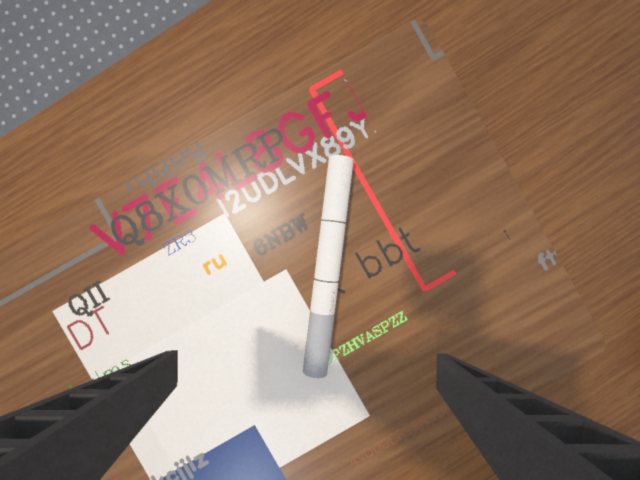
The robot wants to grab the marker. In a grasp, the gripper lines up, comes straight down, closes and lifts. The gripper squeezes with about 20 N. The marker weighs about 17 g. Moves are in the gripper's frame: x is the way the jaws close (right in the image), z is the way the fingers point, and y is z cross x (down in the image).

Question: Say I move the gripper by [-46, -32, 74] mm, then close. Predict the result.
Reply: A finger hits the marker on the way in.
